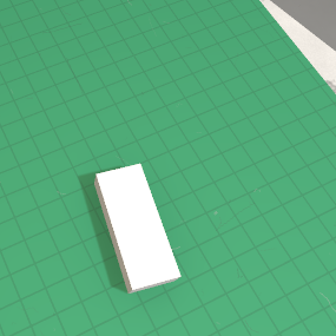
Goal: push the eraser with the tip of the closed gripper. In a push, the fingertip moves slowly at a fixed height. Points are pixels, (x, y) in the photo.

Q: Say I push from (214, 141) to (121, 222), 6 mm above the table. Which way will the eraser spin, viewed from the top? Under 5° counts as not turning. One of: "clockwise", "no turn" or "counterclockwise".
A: counterclockwise
